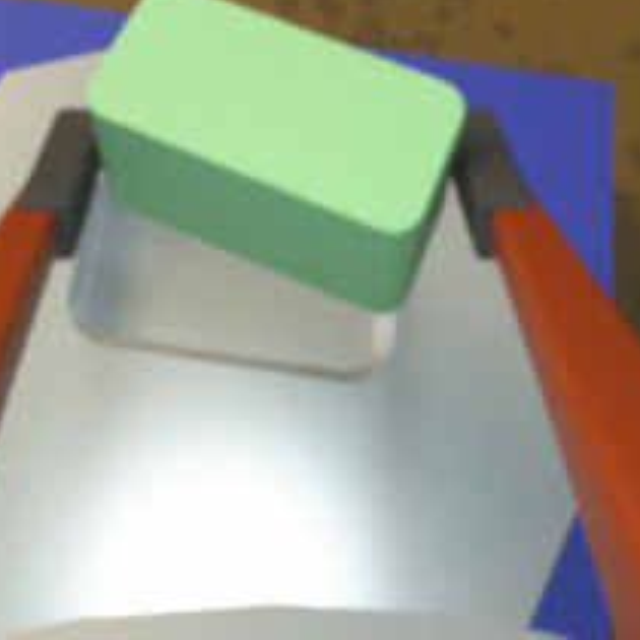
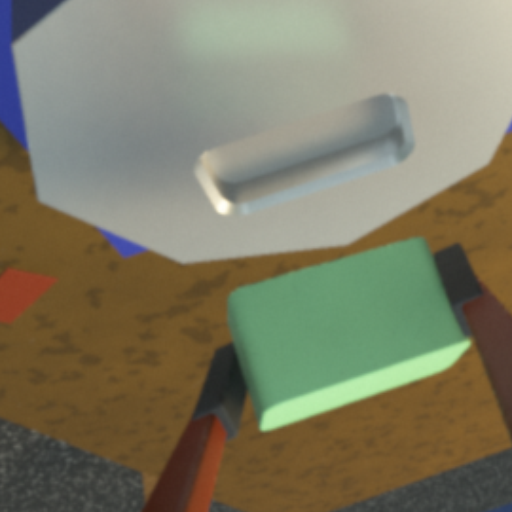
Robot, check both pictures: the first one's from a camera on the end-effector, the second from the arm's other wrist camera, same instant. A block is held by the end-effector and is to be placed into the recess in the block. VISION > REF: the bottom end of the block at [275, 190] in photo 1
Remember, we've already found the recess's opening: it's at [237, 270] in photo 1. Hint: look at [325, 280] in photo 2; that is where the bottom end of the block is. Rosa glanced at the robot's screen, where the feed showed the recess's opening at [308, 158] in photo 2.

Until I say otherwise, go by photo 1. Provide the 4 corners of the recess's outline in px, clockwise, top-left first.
[106, 173], [392, 216], [377, 373], [73, 327]
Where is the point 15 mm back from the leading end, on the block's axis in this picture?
[275, 136]
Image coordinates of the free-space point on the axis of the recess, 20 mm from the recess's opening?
[239, 237]
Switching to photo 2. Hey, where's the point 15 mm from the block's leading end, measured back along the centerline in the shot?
[349, 344]
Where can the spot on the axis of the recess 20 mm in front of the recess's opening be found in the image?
[329, 228]
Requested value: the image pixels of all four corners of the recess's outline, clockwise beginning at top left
[196, 160], [396, 94], [409, 156], [229, 215]
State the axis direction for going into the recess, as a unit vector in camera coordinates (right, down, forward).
[-0.25, -0.78, 0.58]
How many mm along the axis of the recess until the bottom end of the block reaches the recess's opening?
29.4 mm
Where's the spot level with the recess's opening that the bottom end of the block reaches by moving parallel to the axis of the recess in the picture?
[296, 174]
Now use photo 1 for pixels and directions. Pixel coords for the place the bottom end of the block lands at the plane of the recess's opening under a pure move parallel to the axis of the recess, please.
[267, 244]
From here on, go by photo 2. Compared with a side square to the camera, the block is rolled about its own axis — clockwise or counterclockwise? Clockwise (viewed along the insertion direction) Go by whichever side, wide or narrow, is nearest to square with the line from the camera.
clockwise
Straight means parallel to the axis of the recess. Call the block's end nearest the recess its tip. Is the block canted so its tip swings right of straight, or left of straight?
Left
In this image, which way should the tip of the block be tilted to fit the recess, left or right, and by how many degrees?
Right, 4 degrees
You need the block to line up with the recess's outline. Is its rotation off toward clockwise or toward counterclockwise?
It's off toward clockwise.
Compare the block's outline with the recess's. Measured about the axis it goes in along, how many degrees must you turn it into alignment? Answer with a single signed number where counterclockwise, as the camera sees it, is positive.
+16 degrees
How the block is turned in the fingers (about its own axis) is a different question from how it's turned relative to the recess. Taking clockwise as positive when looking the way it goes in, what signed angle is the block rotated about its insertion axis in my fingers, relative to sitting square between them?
24°
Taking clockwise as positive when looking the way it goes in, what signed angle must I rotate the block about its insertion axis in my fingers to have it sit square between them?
-24°
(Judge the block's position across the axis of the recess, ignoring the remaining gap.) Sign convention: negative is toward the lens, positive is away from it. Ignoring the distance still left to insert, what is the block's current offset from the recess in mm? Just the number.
5.0
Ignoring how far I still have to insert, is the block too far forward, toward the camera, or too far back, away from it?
It's too far back.
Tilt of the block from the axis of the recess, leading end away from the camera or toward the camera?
toward
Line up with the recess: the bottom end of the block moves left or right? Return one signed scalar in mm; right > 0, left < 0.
3.8
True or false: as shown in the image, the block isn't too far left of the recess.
False
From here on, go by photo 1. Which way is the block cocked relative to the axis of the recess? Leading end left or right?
right
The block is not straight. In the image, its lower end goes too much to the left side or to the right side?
right
